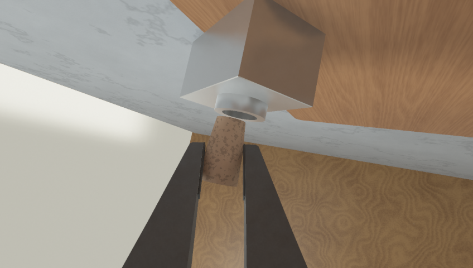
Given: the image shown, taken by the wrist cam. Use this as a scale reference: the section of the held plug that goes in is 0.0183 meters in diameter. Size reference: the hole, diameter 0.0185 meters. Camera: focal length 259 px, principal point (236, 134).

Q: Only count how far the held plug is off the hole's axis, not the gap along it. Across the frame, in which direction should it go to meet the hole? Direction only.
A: right
